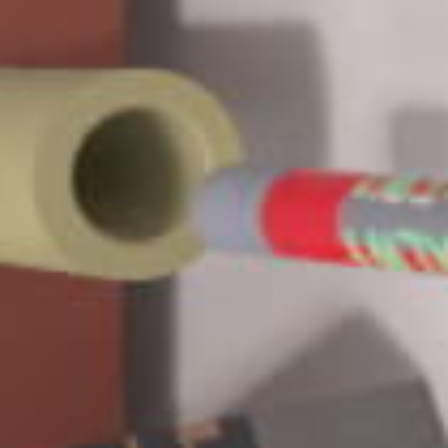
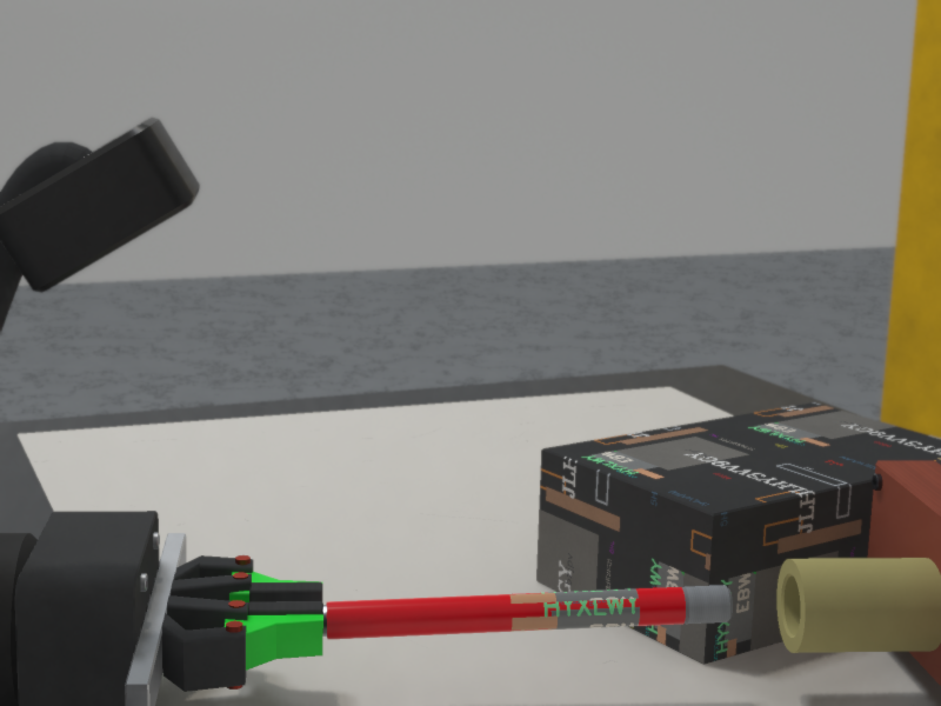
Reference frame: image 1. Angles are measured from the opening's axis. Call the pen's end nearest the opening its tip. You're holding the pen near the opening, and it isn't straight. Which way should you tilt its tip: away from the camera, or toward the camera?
away
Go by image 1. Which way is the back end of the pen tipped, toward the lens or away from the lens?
Away from the lens
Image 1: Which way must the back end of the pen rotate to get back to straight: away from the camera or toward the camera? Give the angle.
Toward the camera, 2°
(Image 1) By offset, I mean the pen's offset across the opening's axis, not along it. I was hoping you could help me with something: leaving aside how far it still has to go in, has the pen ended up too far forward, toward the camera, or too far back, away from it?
back
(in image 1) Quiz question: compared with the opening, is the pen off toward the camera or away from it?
Away from it
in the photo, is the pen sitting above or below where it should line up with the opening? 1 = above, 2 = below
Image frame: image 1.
2
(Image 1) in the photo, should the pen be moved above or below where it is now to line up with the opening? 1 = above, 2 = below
1
